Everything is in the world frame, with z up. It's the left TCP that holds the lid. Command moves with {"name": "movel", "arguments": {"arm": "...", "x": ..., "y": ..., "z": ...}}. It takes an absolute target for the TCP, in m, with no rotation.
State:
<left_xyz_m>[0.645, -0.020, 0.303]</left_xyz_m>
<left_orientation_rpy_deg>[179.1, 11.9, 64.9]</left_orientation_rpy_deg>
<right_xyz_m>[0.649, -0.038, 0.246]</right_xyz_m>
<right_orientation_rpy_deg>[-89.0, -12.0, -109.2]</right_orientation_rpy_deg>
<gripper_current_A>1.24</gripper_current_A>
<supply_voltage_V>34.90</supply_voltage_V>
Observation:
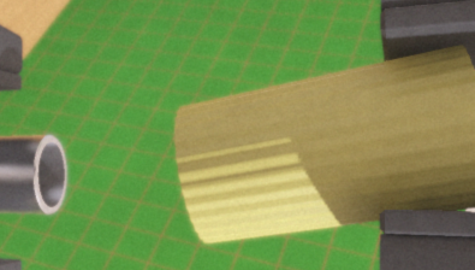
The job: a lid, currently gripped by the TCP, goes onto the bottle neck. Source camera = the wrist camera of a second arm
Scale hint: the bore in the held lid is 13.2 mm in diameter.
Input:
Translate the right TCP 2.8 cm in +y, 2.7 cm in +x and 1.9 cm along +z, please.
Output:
{"name": "movel", "arguments": {"arm": "right", "x": 0.676, "y": -0.010, "z": 0.265}}
